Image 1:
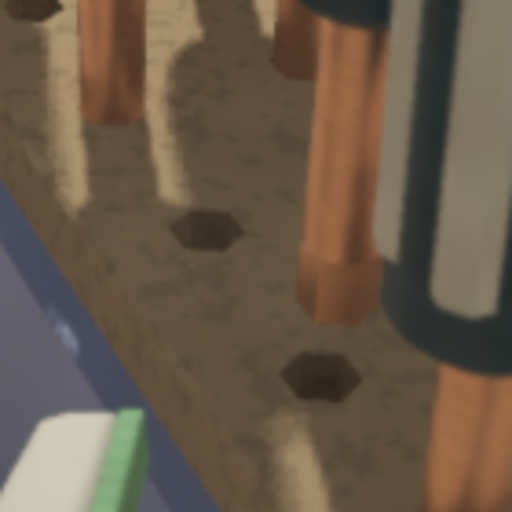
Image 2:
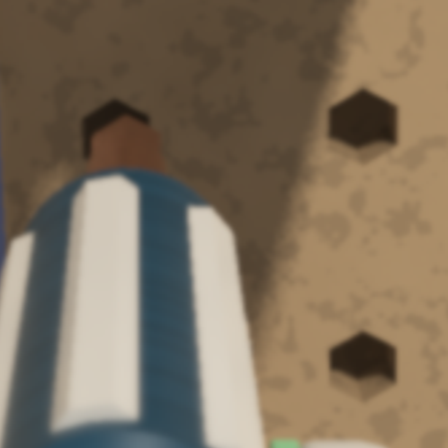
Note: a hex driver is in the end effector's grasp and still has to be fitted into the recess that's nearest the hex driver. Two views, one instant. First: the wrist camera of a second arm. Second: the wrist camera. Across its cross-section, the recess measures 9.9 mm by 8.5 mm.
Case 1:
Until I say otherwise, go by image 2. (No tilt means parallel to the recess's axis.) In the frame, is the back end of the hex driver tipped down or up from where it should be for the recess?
down
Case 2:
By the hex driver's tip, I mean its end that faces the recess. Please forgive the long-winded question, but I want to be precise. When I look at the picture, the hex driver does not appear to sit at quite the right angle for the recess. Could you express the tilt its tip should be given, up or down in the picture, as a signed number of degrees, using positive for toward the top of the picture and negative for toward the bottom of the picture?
-3°
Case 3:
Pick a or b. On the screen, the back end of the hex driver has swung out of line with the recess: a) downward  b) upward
a
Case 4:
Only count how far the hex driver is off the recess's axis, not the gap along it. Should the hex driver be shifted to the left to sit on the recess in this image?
Yes
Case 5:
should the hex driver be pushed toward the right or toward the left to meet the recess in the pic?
toward the left
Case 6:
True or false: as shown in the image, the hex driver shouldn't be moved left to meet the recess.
False
